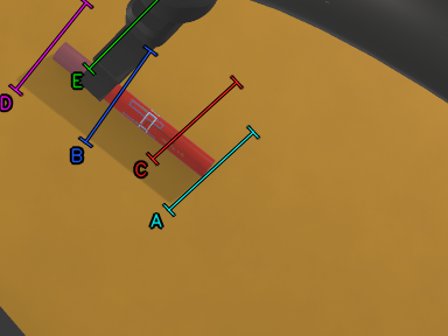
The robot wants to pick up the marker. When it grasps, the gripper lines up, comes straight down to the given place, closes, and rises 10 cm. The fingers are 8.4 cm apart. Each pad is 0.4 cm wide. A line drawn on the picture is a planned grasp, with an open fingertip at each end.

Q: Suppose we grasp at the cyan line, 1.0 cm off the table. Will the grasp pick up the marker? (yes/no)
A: no
